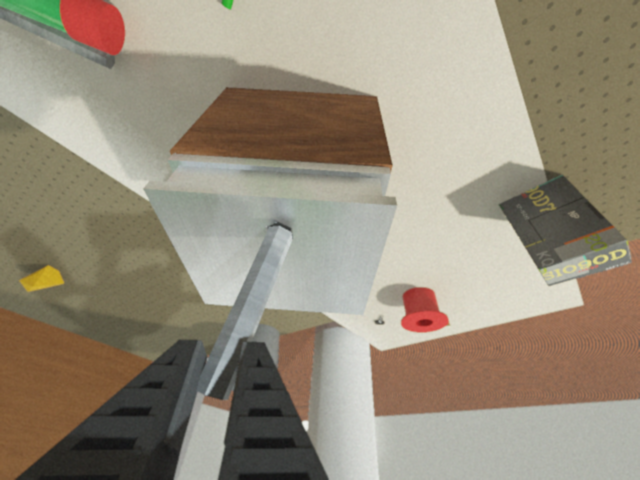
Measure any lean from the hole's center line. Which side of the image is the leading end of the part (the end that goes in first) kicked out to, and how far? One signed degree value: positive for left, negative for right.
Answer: -9°

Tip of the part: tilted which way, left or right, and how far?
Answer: 9° to the right

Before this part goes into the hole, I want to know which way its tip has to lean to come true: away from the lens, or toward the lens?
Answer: Away from the lens

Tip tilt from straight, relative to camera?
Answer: 16° toward the camera.

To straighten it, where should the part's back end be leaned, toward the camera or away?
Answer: It should be leaned toward the camera.

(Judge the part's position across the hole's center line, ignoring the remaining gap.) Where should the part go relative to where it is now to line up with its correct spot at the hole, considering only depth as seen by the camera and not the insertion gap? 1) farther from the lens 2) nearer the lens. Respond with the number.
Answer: 1

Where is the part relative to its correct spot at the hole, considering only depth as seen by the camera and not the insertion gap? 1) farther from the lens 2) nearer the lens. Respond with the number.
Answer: 2

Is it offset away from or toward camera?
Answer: Toward
